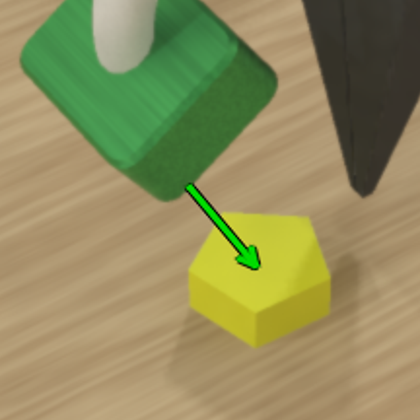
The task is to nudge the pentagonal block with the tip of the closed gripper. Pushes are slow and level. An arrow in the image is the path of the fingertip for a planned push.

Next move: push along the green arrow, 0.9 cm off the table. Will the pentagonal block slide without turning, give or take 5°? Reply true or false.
true
